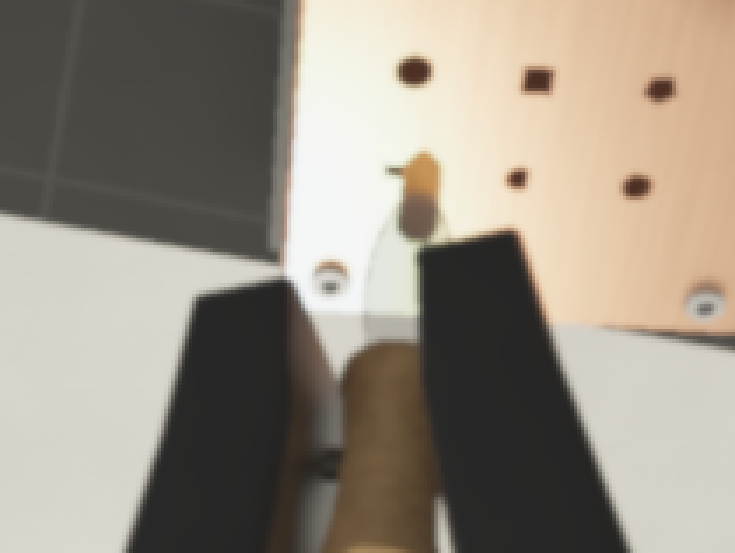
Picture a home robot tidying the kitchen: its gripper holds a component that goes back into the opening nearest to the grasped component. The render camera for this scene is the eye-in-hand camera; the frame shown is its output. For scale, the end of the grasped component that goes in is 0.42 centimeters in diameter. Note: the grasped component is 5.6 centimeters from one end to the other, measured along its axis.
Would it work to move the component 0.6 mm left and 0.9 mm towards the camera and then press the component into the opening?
No. Swing the component's back end 6° right, pivoting on its tip. Then make that move, and push it straight in.
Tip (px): (424, 156)
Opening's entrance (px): (413, 71)
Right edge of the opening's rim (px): (434, 71)
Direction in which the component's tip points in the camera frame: [0.06, -0.71, 0.70]
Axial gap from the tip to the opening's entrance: 13.3 mm
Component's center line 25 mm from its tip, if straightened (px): (432, 327)
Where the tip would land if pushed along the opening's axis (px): (420, 78)
